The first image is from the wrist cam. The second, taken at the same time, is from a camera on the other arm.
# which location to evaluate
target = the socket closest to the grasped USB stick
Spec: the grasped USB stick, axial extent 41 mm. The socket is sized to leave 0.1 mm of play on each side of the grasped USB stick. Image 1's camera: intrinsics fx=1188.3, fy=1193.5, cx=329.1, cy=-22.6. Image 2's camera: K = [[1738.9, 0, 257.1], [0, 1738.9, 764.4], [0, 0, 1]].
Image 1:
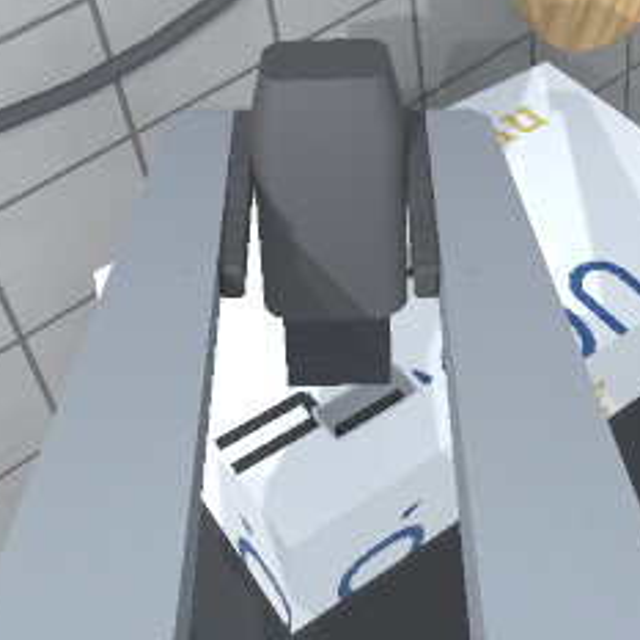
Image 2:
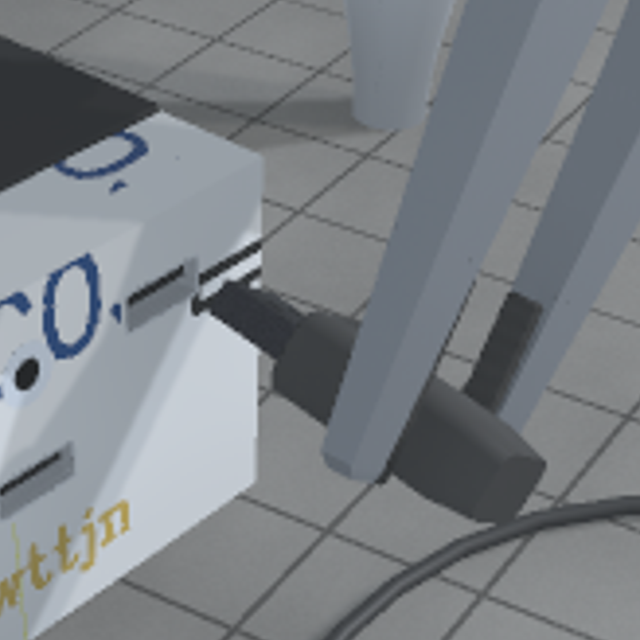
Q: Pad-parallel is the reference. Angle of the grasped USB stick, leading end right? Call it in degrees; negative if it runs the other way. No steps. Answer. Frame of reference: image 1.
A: 2
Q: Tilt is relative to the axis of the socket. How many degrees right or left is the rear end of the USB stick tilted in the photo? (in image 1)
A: 3° left.
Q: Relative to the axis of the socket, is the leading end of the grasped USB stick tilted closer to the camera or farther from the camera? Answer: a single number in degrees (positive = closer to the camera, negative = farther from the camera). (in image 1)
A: 8
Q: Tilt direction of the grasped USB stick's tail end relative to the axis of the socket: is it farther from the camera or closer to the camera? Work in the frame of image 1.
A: Farther
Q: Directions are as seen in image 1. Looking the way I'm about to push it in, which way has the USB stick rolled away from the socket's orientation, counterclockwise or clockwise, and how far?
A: Clockwise, 35°.
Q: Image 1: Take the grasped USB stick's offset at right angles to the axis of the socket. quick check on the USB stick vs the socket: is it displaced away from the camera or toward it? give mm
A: toward the camera, 3.1 mm
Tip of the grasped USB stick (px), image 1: [339, 373]
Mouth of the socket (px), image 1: [366, 400]
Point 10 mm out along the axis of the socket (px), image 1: [367, 345]
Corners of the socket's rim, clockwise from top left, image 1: [314, 411], [394, 364], [418, 390], [336, 439]
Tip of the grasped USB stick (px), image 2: [241, 302]
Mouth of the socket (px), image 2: [162, 294]
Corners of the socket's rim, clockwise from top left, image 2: [126, 297], [196, 256], [196, 291], [127, 332]
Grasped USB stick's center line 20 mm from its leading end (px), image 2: [366, 389]
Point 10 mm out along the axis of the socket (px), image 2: [225, 325]
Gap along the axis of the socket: 8.7 mm
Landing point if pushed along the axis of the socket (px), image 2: [187, 275]
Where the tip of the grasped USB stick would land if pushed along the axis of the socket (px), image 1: [339, 421]
